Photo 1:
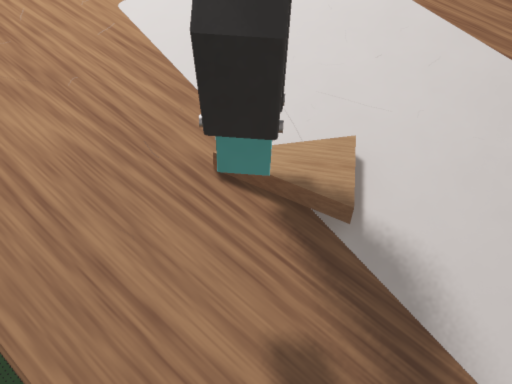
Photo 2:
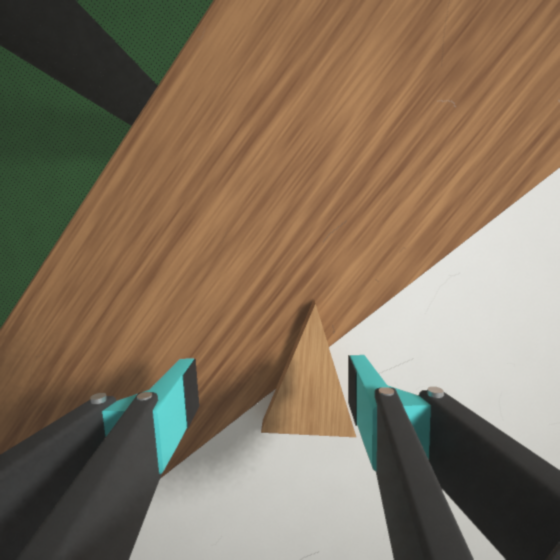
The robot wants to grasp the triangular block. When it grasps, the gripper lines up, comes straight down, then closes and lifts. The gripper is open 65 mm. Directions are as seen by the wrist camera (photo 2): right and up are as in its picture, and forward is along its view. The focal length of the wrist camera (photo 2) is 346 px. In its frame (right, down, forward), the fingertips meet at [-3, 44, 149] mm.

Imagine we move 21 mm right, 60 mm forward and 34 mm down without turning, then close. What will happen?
It's held firmly, and lifts cleanly.

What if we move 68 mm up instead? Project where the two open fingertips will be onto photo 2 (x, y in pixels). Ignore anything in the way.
[197, 225] and [348, 219]

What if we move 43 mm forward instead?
[216, 359] and [332, 357]

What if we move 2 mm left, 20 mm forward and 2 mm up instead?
[202, 367] and [335, 364]

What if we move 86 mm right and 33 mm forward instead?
[374, 364] and [499, 361]

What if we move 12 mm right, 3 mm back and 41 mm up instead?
[223, 288] and [377, 283]

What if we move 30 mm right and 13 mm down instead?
[265, 412] and [417, 409]

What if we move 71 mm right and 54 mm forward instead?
[338, 355] and [451, 353]
